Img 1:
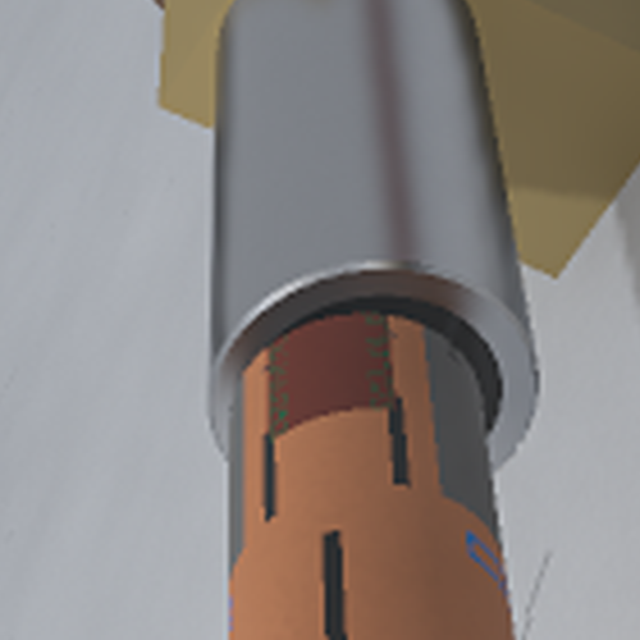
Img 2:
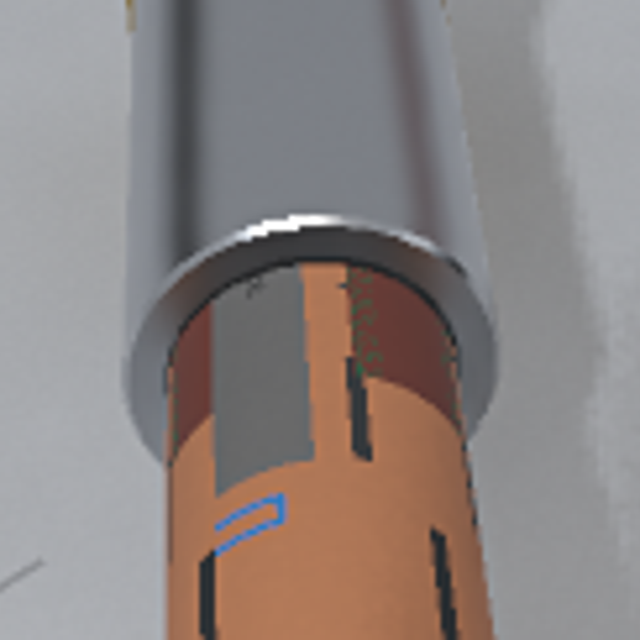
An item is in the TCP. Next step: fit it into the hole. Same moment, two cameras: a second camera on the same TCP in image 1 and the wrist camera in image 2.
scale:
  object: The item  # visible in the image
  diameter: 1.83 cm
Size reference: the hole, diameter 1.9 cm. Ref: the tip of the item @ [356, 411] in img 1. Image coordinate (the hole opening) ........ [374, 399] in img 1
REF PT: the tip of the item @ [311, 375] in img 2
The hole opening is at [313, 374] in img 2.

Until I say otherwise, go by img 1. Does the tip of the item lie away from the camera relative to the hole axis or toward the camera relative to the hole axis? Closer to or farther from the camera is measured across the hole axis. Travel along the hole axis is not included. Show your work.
Img 1: tip at [356, 411], hole at [374, 399]
Img 2: tip at [311, 375], hole at [313, 374]
Let g be the gap along the axis, d the offset away from img 1's camera, and s the offset to the right in img 1
s ≈ -1.4 mm
In img 1 it looks 0.6 mm out along the axis: 0.68 g + 0.73 d = 0.6
In img 2 it looks -0.1 mm across the axis (right is positive): -0.84 d + 0.55 s = -0.1
Solving: g = 1.7 mm, d = -0.8 mm
Answer: toward
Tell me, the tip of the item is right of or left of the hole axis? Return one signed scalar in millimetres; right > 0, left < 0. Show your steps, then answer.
Tip at [356, 411], hole at [374, 399]
Gap along the axis ≈ 1.8 mm
Pushed straight in, it lands at [354, 393]
Its miss has a component of 19.4 px left
Scale that way ≈ 13.62 px/mm
Offset = 19.4 / 13.62 = 1.4 mm
Answer: -1.4
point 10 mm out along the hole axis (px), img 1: [383, 505]
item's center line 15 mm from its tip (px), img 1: [367, 578]
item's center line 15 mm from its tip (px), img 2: [324, 567]
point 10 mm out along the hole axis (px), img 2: [321, 496]
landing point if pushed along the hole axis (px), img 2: [310, 355]
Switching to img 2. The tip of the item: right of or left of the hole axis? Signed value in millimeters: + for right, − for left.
-0.1
